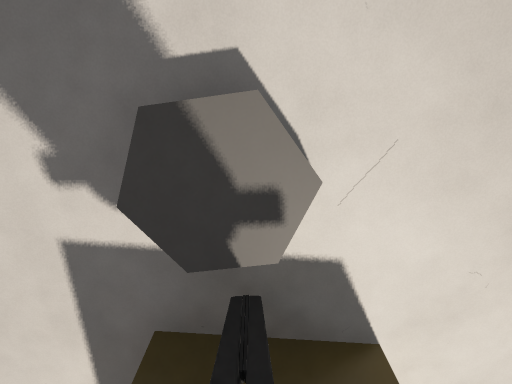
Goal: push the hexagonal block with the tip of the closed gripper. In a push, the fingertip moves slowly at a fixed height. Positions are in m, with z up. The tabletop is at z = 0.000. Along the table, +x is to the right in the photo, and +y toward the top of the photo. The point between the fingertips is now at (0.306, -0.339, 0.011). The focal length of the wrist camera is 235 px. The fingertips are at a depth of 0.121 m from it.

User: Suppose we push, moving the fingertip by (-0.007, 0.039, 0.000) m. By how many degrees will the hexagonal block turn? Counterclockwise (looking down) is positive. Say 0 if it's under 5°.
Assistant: 0

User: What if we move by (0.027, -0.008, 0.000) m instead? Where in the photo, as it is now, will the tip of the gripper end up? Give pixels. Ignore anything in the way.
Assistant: (297, 312)

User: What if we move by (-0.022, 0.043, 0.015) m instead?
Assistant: (186, 246)
